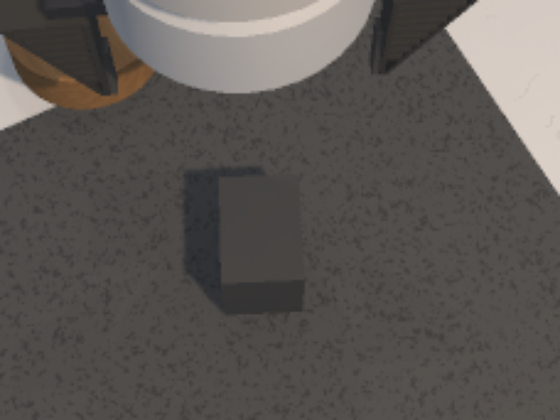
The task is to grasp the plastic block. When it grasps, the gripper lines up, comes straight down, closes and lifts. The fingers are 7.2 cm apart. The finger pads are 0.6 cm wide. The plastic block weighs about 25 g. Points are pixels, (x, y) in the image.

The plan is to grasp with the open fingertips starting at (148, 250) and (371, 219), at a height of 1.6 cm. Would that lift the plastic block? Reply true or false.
true
